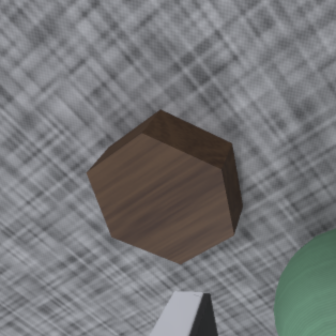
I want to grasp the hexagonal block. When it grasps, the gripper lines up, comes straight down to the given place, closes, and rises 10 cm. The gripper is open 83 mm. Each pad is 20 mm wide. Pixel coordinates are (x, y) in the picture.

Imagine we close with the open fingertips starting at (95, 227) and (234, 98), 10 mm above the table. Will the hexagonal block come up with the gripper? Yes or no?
Yes
